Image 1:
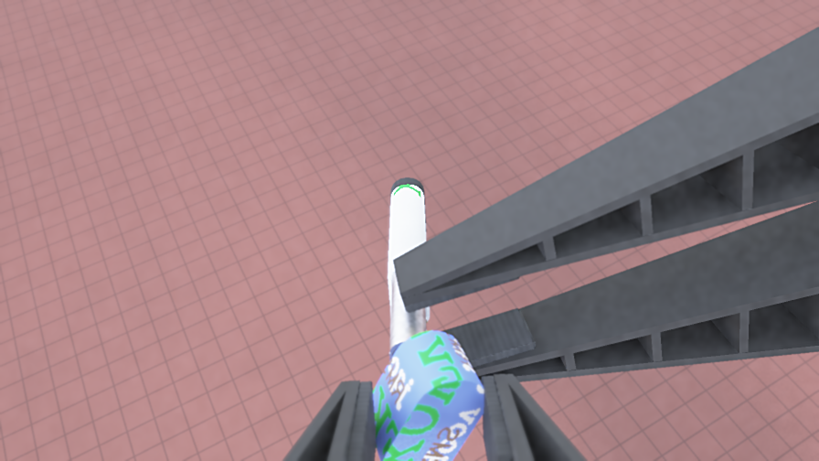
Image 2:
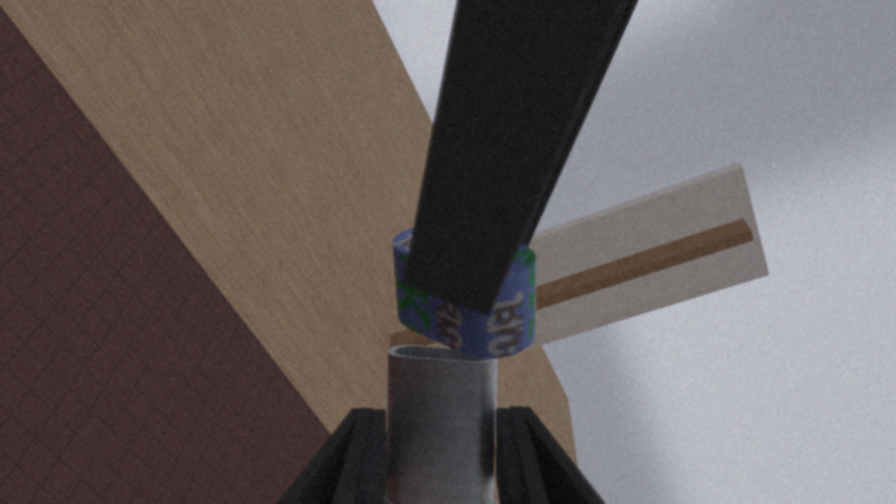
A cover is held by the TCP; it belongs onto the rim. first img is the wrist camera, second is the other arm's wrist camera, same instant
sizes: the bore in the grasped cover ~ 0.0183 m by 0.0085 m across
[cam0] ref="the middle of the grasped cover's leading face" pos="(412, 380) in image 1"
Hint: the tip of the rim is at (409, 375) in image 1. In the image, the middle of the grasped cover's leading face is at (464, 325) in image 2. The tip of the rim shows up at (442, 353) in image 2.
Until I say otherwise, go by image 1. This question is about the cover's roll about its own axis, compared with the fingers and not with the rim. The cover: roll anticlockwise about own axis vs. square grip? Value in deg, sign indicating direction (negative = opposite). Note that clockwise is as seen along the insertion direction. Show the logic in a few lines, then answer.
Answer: Across its leading end, its midline runs from (381, 374) to (441, 386)
Square in the fingers, that would run from (377, 389) to (445, 371)
So it's rolled about 31° clockwise
Answer: -31
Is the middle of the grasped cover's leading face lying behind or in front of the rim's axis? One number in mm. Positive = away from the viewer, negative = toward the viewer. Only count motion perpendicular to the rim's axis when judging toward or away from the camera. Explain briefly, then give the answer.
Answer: Image 1: leading end at (412, 380), rim at (409, 375)
Image 2: leading end at (464, 325), rim at (442, 353)
Let g be the gap along the axis, d the offset away from image 1's camera, and s the offset to the right in image 1
s ≈ 0.4 mm
In image 1 it looks 0.9 mm out along the axis: 0.7 g + 0.71 d = 0.9
In image 2 it looks 3.1 mm across the axis (right is positive): -0.97 d - 0.25 s = 3.1
Solving: g = 4.6 mm, d = -3.3 mm
Answer: -3.3
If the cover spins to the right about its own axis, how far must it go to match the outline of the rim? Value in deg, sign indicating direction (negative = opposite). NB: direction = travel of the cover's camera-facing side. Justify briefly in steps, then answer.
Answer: Across its leading end, its midline runs from (381, 374) to (441, 386)
Matched to the rim, that would run from (377, 389) to (445, 371)
So it's rolled about 31° to the right
Answer: -31
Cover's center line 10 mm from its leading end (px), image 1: (430, 422)
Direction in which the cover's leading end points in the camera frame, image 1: [-0.29, -0.49, 0.83]
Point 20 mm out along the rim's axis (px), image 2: (445, 220)
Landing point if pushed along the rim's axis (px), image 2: (463, 356)
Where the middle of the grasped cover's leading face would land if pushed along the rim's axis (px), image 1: (412, 361)
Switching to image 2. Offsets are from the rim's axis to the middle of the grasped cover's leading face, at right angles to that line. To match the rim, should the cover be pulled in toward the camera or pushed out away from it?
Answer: Pushed out
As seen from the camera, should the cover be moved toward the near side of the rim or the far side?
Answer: far
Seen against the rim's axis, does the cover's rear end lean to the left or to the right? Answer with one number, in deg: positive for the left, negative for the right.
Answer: 3
